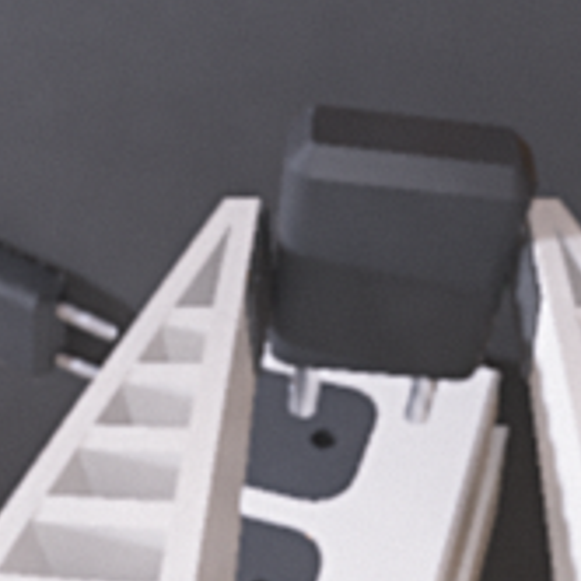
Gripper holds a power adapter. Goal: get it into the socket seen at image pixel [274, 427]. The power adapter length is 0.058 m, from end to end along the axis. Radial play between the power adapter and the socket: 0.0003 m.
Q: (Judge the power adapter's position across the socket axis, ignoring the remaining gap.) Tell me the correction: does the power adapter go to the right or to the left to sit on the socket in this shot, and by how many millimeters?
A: To the left, 15.0 millimeters
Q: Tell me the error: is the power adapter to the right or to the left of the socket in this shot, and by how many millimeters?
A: To the right, 15.0 millimeters
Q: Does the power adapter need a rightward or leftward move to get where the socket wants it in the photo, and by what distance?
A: Leftward, 15.0 mm
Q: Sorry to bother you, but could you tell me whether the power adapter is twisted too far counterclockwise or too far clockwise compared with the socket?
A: Counterclockwise
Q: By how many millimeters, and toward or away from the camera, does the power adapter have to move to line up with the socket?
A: 10.6 mm away from the camera.
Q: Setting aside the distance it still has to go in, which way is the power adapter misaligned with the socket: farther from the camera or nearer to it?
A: Nearer
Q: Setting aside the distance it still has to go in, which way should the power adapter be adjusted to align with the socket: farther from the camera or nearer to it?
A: Farther
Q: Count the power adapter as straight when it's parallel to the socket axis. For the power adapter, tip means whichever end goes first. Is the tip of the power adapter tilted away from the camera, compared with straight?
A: Yes
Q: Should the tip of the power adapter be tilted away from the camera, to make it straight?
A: No
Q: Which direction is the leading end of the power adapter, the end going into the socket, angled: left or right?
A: left
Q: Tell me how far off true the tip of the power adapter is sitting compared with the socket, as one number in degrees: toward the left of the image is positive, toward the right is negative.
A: 8.0°
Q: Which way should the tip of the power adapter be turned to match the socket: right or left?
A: Right
